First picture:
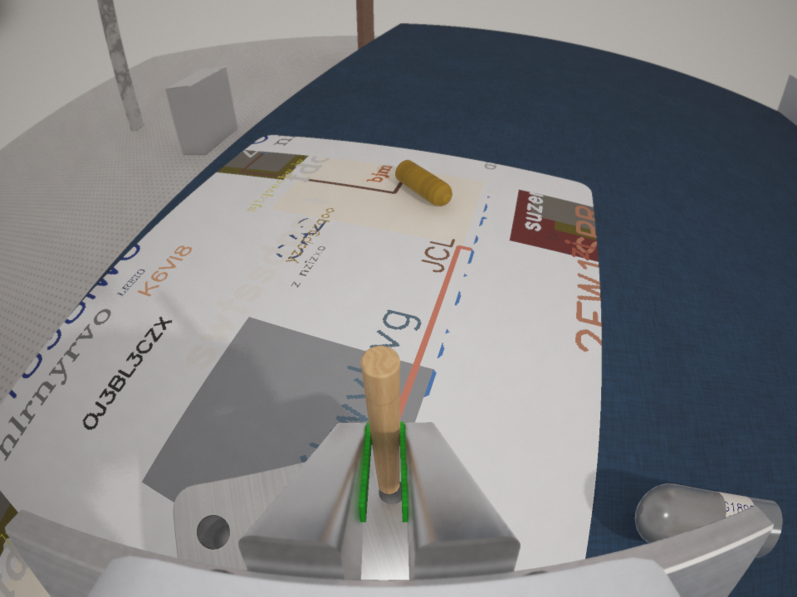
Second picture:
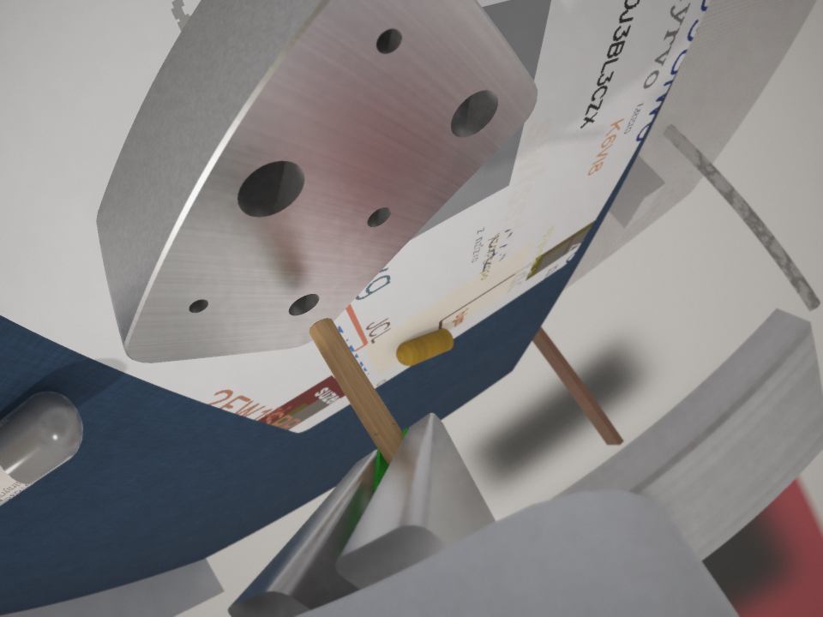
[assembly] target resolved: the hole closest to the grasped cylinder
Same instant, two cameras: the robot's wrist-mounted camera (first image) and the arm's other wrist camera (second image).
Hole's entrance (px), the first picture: [392, 491]
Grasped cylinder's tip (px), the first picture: [389, 484]
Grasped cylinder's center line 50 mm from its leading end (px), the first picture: [383, 404]
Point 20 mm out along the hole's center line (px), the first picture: [391, 470]
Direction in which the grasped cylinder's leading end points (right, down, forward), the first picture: [0.00, 0.69, 0.72]
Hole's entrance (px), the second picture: [304, 305]
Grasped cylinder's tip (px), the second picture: [320, 325]
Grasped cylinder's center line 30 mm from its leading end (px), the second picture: [386, 434]
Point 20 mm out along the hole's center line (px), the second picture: [344, 373]
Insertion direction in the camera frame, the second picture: [-0.54, -0.78, 0.32]
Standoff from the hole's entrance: 0.0069 m
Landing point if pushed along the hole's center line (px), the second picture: [307, 303]
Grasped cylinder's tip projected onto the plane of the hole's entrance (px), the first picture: [389, 490]
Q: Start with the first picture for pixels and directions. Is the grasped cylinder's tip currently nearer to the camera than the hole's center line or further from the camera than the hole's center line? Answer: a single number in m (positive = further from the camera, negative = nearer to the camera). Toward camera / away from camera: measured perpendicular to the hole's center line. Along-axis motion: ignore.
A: +0.0004
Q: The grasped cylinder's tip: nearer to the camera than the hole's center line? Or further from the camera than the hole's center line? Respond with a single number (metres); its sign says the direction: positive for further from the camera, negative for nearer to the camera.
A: +0.0004
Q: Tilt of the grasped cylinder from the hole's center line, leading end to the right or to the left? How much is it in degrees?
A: 0 degrees
